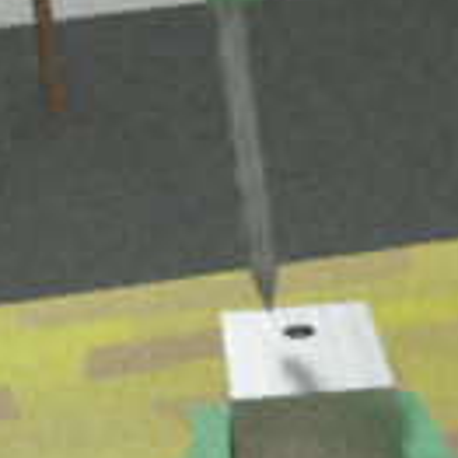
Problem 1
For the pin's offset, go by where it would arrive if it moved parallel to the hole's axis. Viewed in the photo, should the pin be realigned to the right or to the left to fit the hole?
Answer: Right
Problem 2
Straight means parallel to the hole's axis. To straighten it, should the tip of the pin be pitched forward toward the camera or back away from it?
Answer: The tip should be pitched back away from the camera.
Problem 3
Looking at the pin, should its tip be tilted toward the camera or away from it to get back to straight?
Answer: away
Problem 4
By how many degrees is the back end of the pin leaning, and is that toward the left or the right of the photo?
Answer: 4°, toward the left.
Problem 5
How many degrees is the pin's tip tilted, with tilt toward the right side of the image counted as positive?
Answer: 4°
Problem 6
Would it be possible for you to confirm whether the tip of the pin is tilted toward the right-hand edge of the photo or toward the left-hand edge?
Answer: It is tilted toward the right-hand edge.
